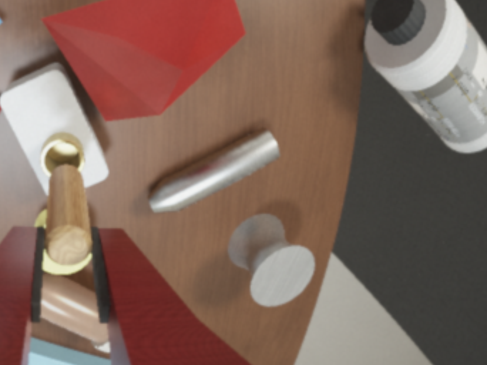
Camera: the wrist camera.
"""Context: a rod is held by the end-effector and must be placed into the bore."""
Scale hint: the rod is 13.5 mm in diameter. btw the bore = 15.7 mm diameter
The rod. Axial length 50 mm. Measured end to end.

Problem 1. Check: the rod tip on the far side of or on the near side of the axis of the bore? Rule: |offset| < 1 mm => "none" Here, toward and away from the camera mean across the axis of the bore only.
none
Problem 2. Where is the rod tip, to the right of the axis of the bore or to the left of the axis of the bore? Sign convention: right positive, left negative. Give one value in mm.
1
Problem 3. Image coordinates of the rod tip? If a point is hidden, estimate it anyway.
(66, 180)
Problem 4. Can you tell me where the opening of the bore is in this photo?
(62, 160)
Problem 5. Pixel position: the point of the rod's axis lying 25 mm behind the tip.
(67, 208)
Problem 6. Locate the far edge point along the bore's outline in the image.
(63, 177)
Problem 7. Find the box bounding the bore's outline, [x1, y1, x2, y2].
[44, 143, 80, 177]
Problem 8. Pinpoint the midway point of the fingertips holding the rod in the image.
(67, 234)
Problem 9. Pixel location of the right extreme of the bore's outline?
(80, 160)
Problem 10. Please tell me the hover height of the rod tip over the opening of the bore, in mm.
20
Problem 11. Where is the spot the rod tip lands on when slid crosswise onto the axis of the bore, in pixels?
(63, 179)
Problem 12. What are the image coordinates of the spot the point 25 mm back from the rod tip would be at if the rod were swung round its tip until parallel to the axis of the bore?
(67, 209)
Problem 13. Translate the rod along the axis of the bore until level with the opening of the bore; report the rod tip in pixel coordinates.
(65, 161)
